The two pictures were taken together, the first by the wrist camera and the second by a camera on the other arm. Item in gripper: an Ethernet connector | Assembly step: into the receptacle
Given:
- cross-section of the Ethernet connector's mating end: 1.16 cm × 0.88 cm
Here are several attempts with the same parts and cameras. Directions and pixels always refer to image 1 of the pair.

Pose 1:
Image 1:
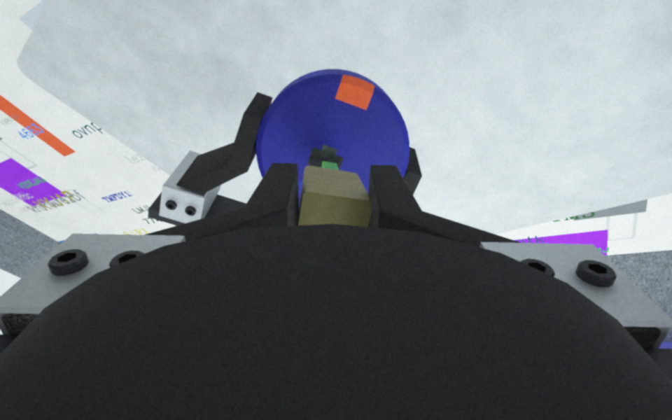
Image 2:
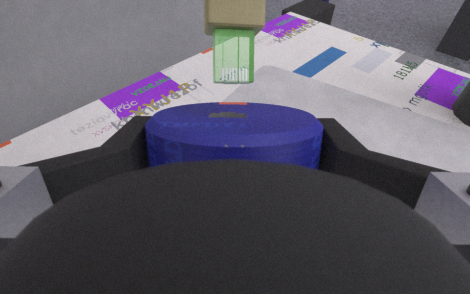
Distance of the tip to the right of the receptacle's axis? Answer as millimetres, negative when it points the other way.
1
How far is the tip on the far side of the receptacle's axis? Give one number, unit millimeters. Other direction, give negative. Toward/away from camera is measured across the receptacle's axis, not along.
2
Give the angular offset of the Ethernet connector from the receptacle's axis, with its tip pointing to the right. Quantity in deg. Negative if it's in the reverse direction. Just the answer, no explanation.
-2
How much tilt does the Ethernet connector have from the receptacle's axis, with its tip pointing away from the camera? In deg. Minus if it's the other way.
9
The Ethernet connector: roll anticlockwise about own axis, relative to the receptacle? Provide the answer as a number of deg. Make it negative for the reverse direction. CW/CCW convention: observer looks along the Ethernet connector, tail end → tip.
10
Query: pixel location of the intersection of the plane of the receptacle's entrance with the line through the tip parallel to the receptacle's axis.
(327, 167)
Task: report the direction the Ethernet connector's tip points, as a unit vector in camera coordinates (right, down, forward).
[-0.05, -0.30, 0.95]

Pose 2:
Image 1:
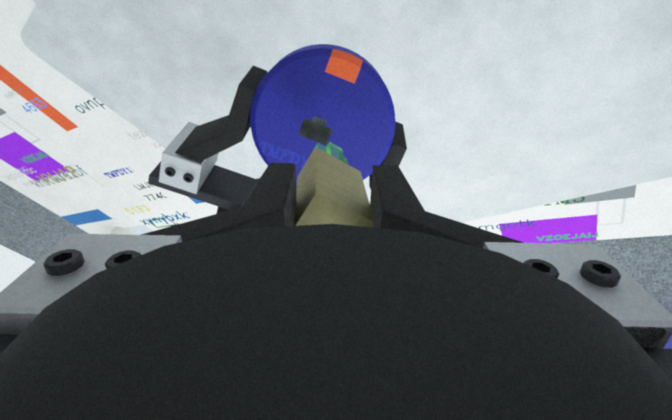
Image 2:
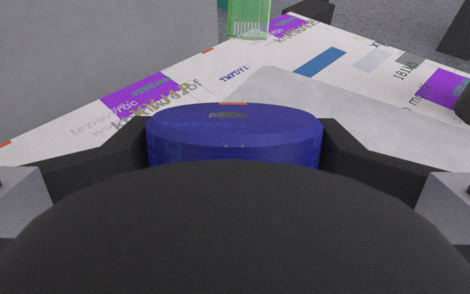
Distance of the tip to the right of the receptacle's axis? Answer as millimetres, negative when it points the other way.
6
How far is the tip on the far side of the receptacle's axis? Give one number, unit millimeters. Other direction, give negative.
1
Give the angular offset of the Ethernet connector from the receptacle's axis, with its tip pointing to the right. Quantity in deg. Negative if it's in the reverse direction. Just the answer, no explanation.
-3
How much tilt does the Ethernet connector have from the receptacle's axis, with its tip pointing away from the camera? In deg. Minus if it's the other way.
1
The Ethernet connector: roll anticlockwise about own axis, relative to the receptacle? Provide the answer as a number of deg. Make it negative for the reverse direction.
-10
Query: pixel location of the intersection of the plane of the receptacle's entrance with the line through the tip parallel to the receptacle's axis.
(328, 137)
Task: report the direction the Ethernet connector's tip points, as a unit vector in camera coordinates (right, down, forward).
[-0.04, -0.47, 0.88]

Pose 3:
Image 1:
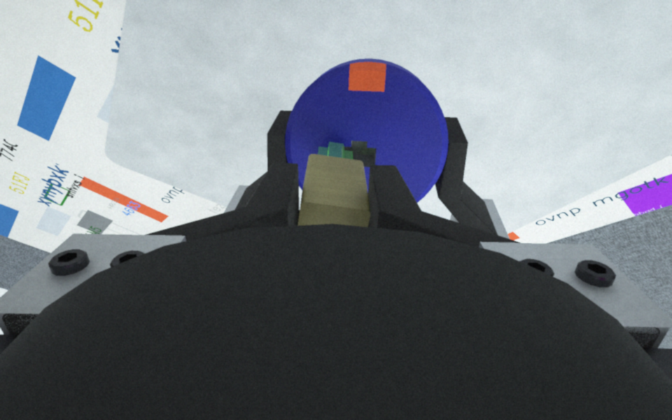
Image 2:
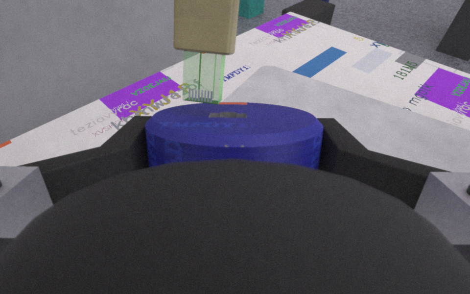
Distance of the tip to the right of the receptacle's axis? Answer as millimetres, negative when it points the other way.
-8
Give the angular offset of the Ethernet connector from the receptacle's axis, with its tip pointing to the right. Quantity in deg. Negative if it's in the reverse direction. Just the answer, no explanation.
-5
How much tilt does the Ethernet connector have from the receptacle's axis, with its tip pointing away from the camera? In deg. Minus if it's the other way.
-2
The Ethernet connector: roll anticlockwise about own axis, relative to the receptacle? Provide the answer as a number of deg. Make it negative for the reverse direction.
-7
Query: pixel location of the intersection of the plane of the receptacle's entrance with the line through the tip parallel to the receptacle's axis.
(335, 153)
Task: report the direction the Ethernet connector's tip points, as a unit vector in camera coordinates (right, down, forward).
[0.01, -0.48, 0.88]

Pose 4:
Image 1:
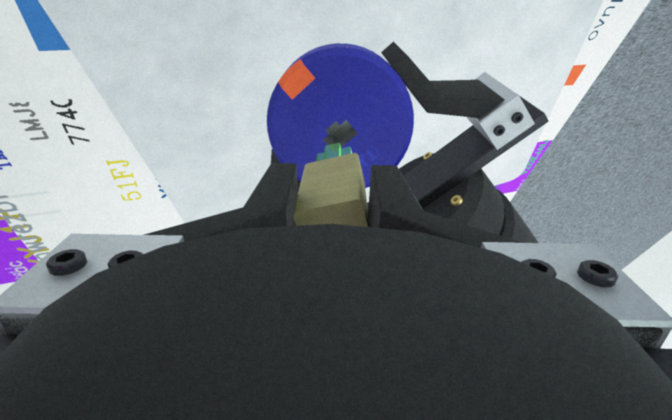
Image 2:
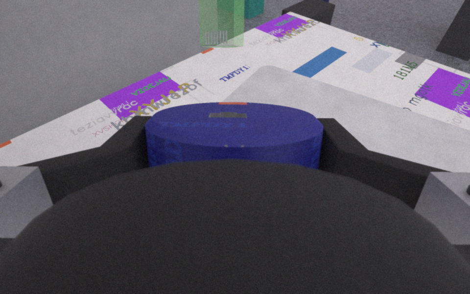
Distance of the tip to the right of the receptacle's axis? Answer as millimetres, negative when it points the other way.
-2
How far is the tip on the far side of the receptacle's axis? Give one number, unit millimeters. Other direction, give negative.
1
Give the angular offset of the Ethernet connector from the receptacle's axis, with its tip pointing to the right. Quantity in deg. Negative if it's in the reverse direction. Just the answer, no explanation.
1
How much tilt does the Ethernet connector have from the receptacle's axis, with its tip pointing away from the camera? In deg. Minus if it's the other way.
1
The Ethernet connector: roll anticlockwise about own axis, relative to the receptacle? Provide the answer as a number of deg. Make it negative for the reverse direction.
-27
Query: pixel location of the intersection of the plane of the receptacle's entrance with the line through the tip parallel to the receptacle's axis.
(336, 139)
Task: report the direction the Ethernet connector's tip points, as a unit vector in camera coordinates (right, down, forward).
[0.03, -0.47, 0.88]

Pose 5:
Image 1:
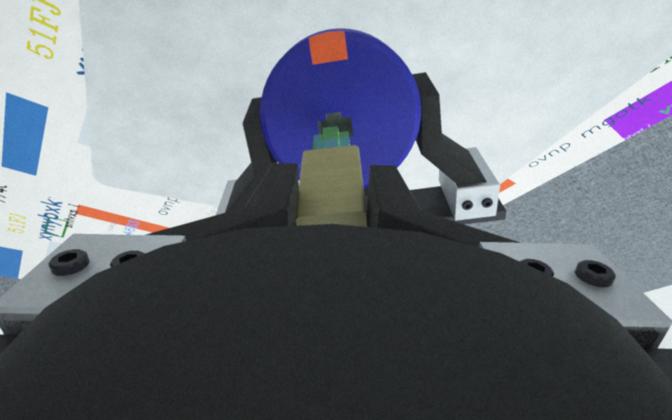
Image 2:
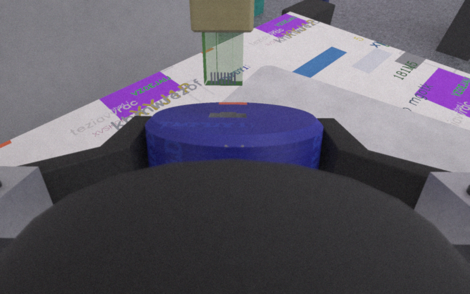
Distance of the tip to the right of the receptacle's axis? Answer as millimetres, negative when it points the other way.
-1
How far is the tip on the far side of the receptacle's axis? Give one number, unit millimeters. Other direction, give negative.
1
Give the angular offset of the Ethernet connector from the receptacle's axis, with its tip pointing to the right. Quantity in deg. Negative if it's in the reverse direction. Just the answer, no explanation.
-1
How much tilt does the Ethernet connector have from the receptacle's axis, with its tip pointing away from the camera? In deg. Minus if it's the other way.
-9
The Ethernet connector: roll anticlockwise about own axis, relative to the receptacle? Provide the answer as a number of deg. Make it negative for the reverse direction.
-2
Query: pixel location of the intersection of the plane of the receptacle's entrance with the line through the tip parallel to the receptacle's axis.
(332, 132)
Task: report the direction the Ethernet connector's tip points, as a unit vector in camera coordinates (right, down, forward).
[0.00, -0.61, 0.79]

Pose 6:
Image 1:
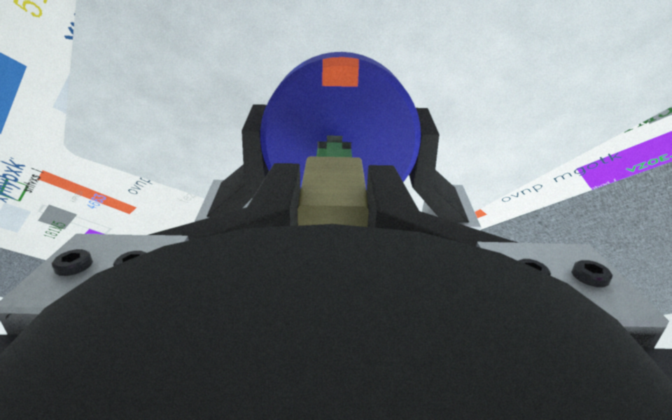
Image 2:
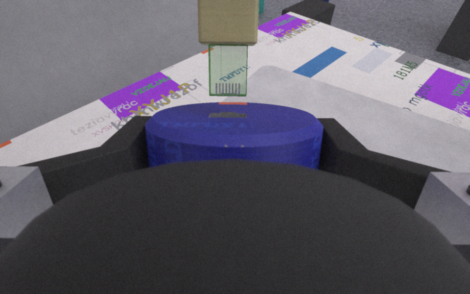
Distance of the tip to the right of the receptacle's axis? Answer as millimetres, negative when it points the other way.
0
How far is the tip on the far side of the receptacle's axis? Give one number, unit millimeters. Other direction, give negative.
0
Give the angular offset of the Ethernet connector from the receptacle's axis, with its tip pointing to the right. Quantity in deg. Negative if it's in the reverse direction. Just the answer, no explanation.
0
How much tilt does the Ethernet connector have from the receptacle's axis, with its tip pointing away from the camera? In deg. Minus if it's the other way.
0
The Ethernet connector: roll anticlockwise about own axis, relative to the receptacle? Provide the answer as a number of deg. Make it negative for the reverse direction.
0
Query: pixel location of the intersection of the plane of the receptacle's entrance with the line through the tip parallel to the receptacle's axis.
(334, 151)
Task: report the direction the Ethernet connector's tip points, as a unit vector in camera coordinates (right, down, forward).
[0.01, -0.48, 0.88]
